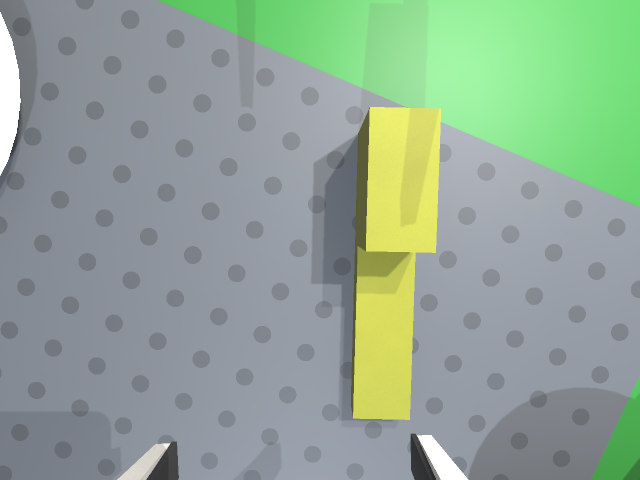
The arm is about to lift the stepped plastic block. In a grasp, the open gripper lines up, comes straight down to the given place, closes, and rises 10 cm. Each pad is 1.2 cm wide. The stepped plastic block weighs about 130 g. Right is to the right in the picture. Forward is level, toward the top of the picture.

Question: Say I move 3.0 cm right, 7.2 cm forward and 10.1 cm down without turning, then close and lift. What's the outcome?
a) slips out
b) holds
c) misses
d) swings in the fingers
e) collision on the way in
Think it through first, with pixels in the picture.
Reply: Open fingertips: [296, 221] and [425, 217]
Their height above the table: 1.0 cm
Way in: clear.
The fingers overlap it by 4.4 cm from their tips.
Width at the pads: 3.0 cm
Once gripped, the pads press on it head-on.
Weight: about 130 g
Center of mass: [388, 234], 0.8 cm horizontally from the middle of where it's gripped
The pads can hold that.
Answer: b
